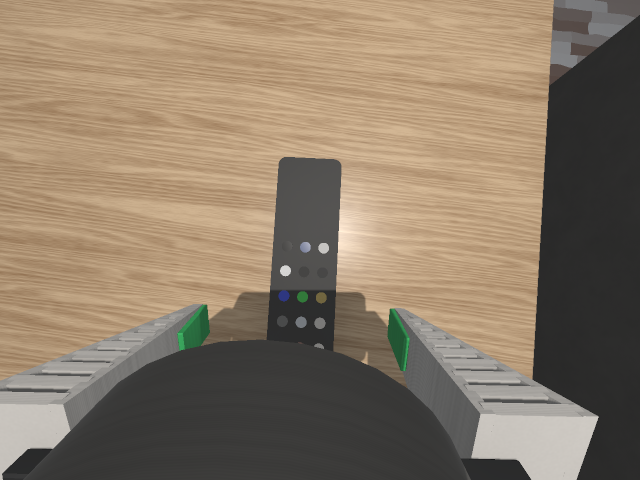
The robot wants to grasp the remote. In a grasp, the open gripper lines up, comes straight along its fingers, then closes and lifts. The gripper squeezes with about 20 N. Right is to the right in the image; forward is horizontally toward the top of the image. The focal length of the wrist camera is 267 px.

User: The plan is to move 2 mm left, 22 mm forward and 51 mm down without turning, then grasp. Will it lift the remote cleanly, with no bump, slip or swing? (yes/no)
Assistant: yes

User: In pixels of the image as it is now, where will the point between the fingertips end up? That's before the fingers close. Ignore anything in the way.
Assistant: (302, 271)
